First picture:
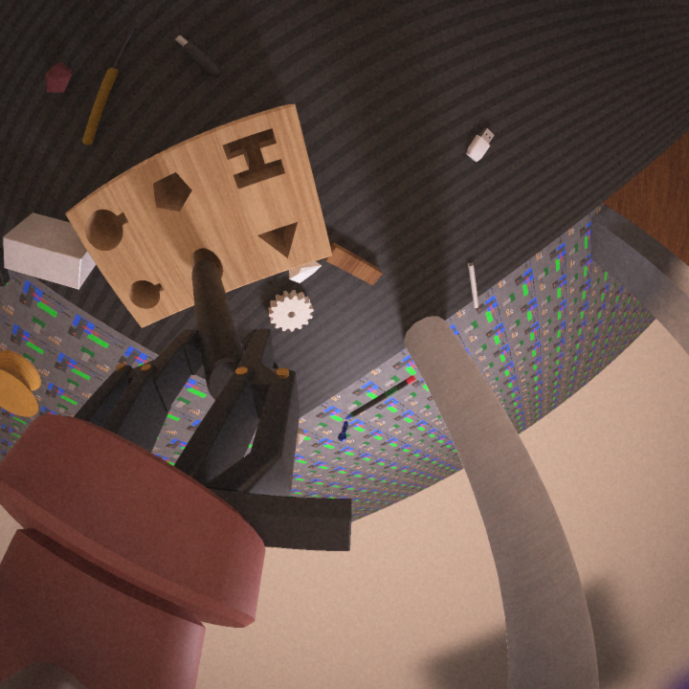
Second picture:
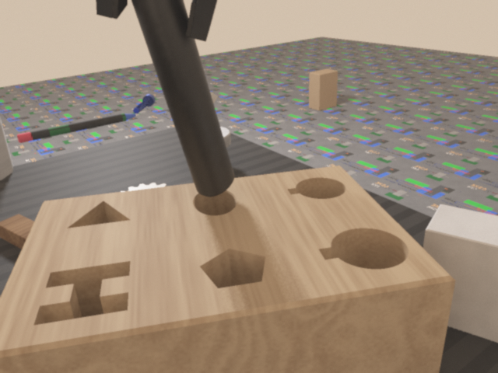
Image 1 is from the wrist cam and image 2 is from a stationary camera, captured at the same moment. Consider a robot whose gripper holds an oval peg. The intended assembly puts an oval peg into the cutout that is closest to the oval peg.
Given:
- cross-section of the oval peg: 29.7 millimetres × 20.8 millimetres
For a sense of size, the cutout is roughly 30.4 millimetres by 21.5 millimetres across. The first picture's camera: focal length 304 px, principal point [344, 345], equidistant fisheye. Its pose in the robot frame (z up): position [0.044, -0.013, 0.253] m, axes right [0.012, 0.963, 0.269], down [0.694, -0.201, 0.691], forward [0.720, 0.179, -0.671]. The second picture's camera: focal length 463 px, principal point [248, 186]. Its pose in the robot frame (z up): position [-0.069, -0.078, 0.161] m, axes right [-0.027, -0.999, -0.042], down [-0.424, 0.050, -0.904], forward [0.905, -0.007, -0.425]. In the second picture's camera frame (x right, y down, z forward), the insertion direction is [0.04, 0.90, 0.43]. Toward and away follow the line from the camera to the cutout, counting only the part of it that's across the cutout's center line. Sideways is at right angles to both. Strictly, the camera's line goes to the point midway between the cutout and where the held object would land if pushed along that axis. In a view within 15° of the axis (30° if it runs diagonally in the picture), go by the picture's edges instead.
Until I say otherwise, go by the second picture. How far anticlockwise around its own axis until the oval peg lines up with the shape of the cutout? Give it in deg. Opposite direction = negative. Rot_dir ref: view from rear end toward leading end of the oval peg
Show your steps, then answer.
Across its leading end, its midline runs from [199, 186] to [232, 179]
Matched to the cutout, that would run from [199, 188] to [232, 177]
So it's rolled about 13° clockwise
Final answer: 13

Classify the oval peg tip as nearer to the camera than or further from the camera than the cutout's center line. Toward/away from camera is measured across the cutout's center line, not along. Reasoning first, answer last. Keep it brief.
The second picture: leading end at [215, 183], cutout at [214, 201]
The first picture: leading end at [206, 277], cutout at [207, 266]
Let g be the gap along the axis, d the offset away from the second picture's camera, and s the offset to the right in the second picture
s ≈ 1.3 mm
In the second picture it looks 9.5 mm out along the axis: 0.89 g + 0.45 d = 9.5
In the first picture it looks 7.9 mm out along the axis: 0.49 g + 0.76 d + 0.43 s = 7.9
Solving: g = 8.6 mm, d = 4.1 mm
Final answer: further

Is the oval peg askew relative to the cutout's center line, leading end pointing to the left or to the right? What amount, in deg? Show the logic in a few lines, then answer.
Leading end at [215, 183]
50 mm back along its center line: [187, 93]
If it were straight, that would be at [208, 88]
The difference has a component of 21.2 px to the left
At about 2.12 px/mm, that's 21.2 / 2.12 = 10.0 mm
Its rear end leans asin(10.0 / 50) = 12° that way, so its leading end points to the right
Final answer: right, 12 degrees

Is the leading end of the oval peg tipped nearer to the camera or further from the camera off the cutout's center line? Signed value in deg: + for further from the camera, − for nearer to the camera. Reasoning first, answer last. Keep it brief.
If it were straight, the oval peg would be seen about 66° from end-on
It's seen about 63° from end-on
Its rear end leans 66 - 63 = 3° nearer to the camera, so its leading end points further from the camera
Final answer: 3
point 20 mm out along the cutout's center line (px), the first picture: [204, 280]
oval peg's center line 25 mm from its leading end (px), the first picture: [209, 293]
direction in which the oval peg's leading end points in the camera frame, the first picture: [-0.45, -0.59, 0.67]
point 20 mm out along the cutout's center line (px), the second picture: [211, 165]
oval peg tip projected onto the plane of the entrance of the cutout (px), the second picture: [217, 197]
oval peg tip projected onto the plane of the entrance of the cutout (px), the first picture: [207, 271]
